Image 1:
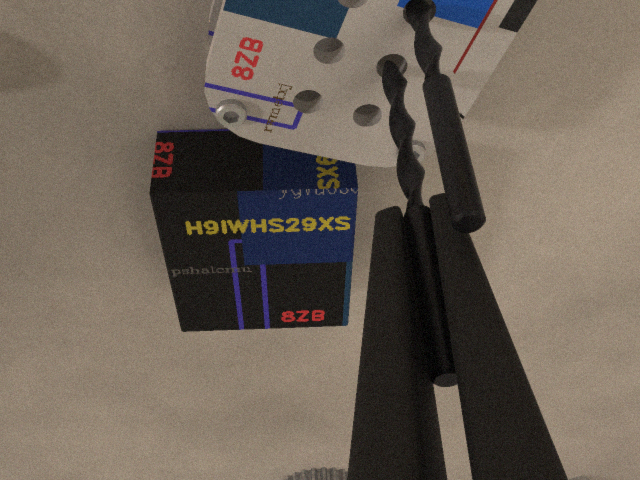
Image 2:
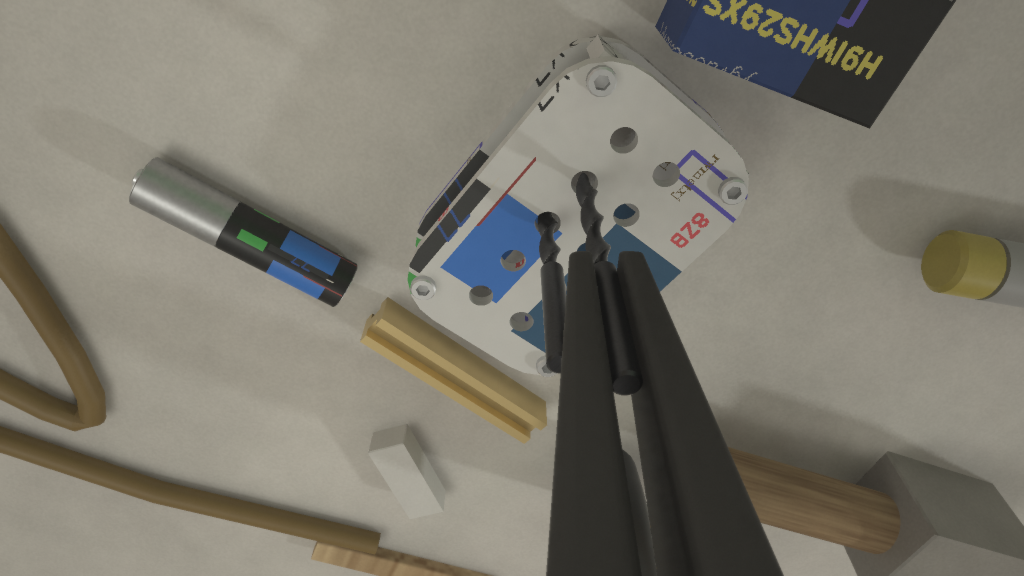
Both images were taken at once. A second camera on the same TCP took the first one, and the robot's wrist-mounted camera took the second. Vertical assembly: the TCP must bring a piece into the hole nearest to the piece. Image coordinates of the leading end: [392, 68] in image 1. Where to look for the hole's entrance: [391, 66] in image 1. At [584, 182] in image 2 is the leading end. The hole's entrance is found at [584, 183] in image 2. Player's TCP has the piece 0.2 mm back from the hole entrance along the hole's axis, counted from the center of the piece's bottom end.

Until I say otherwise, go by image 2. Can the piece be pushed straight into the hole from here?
Yes. It's lined up and straight, so push it straight in.
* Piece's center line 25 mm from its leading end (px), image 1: [413, 186]
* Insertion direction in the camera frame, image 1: [-0.05, -0.77, 0.64]
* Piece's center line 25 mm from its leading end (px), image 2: [599, 254]
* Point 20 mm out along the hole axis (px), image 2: [595, 238]
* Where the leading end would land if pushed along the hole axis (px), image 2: [584, 181]
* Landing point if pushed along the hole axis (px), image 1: [392, 68]
